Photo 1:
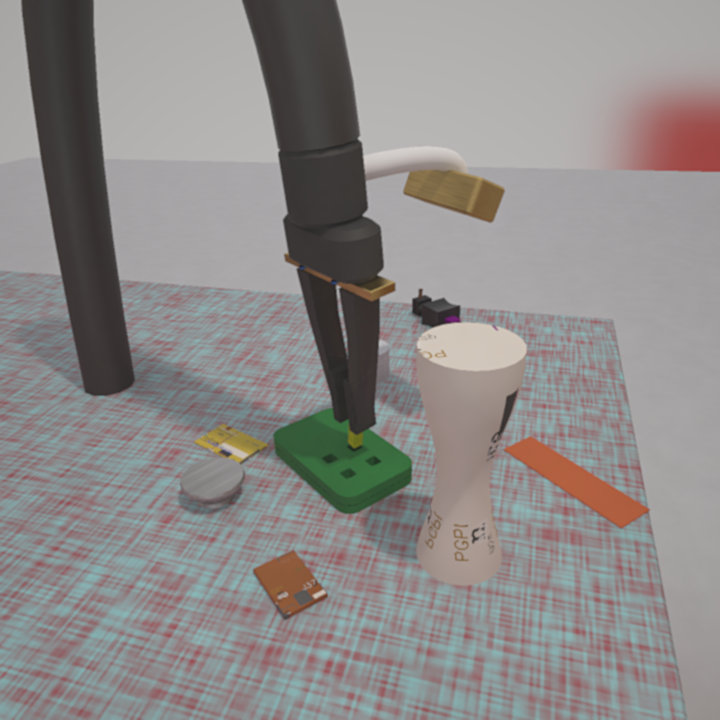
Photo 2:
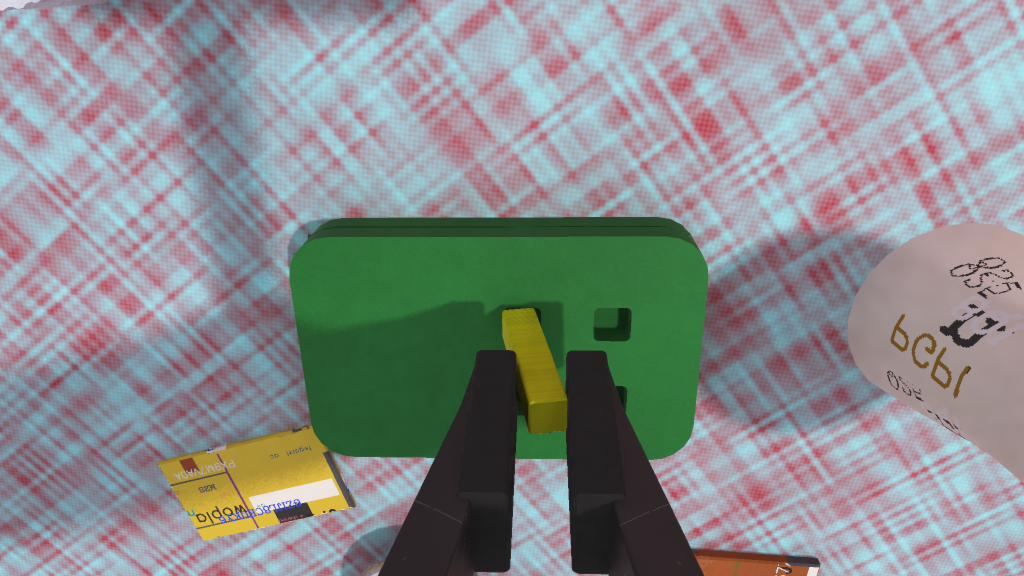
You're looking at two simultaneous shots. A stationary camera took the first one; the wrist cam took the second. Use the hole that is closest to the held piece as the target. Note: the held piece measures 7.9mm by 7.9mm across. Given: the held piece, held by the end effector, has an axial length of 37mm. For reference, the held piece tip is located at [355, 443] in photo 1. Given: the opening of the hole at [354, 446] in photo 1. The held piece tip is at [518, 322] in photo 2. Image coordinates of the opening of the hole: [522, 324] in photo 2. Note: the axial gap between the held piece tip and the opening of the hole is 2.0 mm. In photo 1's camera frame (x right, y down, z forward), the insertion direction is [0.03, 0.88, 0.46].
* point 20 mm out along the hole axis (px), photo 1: [353, 423]
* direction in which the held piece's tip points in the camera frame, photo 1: [-0.04, 0.78, 0.62]
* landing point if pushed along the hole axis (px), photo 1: [355, 445]
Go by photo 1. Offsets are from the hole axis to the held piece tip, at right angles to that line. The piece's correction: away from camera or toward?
Toward the camera.
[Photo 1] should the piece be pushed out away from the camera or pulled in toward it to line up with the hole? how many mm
pulled in toward the camera, 1.6 mm
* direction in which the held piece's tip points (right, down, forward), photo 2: [-0.15, -0.45, 0.88]
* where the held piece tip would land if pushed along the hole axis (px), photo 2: [518, 319]
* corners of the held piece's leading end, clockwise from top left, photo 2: [501, 309], [534, 306], [534, 335], [502, 338]
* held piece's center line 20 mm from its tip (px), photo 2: [533, 368]
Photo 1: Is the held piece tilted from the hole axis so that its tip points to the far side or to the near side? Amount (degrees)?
11 degrees to the far side
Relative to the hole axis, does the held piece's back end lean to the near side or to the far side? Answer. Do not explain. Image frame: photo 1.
near side
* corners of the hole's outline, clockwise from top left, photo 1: [345, 446], [355, 441], [363, 447], [353, 452]
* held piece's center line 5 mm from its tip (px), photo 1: [355, 438]
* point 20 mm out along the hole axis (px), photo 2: [520, 365]
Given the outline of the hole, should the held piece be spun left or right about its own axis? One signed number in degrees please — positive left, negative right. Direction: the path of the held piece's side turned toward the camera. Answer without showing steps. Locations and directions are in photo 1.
0
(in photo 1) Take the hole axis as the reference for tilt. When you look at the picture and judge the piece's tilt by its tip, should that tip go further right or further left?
The tip should go further right.
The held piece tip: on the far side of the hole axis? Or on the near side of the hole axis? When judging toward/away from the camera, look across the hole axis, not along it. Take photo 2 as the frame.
near side
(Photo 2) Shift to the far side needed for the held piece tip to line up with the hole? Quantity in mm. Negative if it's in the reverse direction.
1.4
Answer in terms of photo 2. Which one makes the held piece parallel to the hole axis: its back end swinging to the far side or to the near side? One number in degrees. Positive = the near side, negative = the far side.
3
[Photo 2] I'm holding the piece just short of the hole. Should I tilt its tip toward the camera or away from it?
Away from the camera.
